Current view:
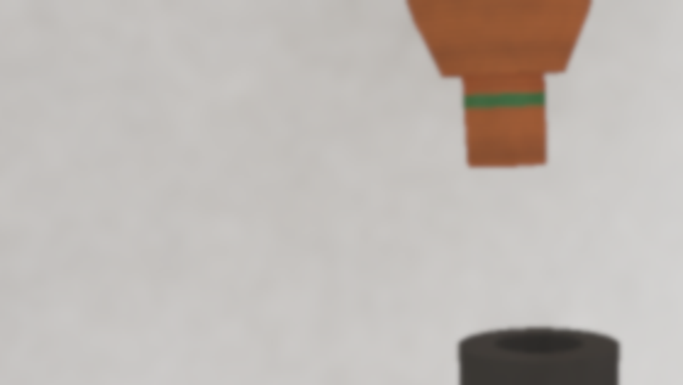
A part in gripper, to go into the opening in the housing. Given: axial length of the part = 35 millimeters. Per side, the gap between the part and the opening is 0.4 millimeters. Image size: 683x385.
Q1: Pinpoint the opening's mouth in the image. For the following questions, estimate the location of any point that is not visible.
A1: x=539, y=343
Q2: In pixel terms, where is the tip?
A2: x=507, y=166
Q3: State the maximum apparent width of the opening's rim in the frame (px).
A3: 90 px
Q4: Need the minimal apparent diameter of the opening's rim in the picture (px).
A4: 19 px
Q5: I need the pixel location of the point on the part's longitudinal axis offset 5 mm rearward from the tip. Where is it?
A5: x=503, y=81
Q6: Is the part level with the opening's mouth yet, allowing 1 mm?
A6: No
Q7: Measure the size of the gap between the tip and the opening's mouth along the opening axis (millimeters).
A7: 11.0 mm
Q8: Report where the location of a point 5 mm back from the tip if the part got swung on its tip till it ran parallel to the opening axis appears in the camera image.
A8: x=506, y=81
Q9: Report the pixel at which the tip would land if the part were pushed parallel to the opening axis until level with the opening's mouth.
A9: x=509, y=335
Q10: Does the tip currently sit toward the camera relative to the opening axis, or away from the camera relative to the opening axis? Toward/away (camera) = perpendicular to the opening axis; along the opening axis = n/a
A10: Away
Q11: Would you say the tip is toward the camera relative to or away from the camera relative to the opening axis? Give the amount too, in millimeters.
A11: Away, 2.5 mm
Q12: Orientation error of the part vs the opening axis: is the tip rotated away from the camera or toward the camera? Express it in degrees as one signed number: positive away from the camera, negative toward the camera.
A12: -1.1
